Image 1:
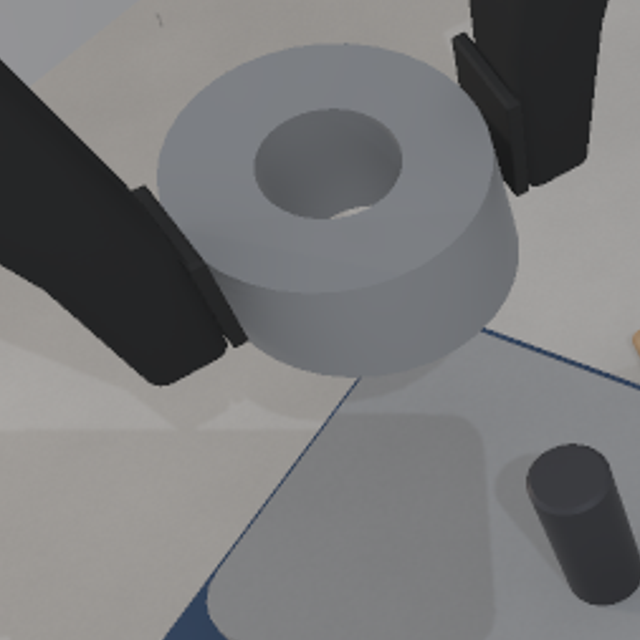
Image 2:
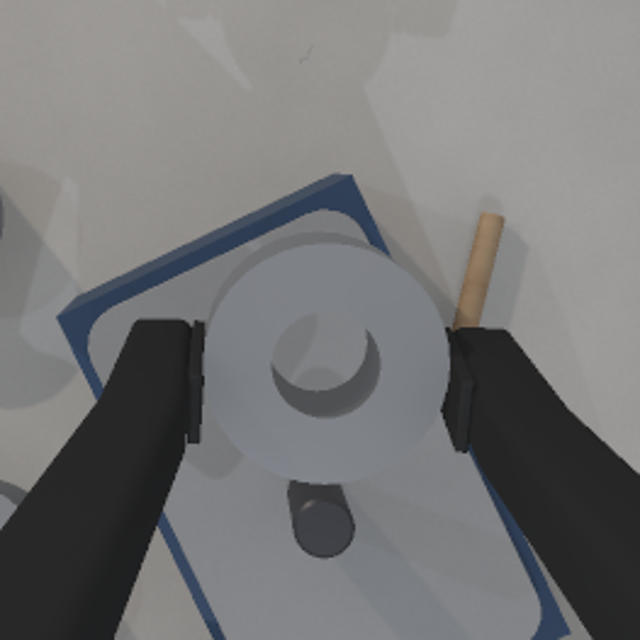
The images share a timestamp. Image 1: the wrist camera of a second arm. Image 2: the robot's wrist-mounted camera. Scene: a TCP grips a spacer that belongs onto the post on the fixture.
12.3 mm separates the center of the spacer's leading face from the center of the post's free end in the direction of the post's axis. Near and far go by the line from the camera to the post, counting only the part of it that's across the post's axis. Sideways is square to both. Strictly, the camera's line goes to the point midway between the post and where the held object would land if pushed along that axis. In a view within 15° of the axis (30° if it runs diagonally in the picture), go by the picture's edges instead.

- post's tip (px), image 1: (567, 476)
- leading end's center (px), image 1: (370, 256)
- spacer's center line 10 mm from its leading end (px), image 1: (345, 201)
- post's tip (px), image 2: (324, 528)
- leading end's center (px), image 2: (317, 342)
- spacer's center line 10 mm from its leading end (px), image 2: (322, 356)
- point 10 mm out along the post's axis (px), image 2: (328, 546)
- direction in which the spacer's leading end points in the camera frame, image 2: [0.04, -0.14, 0.99]
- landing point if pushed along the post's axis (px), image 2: (312, 334)
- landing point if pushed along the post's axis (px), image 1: (403, 322)
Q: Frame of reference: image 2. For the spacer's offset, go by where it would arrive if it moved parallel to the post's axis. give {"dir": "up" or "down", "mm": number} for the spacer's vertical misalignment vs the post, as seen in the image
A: {"dir": "up", "mm": 29.2}
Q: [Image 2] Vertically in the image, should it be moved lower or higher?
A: Lower
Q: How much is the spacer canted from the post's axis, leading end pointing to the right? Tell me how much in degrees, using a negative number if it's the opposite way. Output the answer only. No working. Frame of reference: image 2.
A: 0
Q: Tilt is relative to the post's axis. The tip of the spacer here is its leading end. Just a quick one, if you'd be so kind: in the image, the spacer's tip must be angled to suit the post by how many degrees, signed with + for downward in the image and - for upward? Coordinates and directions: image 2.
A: +5°
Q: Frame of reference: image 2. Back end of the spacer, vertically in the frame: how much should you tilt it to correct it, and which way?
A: 5°, up
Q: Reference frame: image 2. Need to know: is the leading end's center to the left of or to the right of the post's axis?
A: left
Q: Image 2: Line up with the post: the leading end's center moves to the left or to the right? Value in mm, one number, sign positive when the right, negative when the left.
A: 1.9
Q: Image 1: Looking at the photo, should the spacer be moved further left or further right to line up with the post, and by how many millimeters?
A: Further right, 9.4 mm
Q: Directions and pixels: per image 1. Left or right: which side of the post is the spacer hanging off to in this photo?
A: left
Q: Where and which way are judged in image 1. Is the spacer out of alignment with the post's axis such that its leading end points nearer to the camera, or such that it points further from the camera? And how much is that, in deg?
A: 4 degrees further
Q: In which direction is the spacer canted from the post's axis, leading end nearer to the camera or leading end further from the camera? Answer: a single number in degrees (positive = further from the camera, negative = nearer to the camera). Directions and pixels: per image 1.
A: 4
